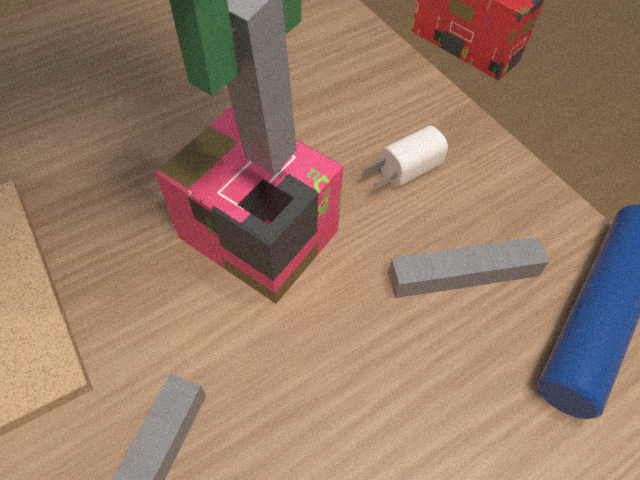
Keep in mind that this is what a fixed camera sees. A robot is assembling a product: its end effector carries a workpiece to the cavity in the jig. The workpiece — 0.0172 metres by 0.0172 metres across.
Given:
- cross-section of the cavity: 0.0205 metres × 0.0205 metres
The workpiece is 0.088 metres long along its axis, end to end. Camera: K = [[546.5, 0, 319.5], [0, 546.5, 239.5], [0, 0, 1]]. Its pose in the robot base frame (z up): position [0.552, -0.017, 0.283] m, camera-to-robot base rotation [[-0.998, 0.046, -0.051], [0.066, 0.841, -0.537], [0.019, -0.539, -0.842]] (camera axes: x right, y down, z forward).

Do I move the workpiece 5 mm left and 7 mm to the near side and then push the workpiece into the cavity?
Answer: No. Tilt the workpiece's upper end 3° right and 6° to the far side, pivoting on its tip. Then make that move, and slide it straight in.
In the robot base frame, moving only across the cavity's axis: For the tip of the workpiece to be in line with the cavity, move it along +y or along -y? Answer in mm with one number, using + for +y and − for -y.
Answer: +7
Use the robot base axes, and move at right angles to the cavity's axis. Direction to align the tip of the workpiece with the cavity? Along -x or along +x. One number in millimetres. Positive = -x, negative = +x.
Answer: -4
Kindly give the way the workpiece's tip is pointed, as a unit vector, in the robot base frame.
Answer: [-0.05, -0.12, -0.99]
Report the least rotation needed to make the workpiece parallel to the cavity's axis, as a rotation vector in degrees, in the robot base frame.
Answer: [7, -3, 0]
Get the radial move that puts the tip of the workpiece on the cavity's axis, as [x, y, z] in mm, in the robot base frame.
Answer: [4.2, 6.8, 0.0]
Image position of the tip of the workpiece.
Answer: [271, 154]
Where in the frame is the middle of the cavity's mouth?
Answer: [265, 201]
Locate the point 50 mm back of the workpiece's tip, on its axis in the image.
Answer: [257, 78]
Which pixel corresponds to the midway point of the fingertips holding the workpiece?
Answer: [247, 51]
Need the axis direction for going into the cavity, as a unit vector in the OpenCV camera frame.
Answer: [-0.02, 0.54, 0.84]
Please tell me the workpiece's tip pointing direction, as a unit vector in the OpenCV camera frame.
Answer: [0.02, 0.44, 0.90]
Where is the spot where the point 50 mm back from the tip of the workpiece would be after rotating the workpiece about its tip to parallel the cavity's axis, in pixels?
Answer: [263, 67]
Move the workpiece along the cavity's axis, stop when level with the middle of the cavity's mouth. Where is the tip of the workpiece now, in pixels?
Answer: [274, 190]
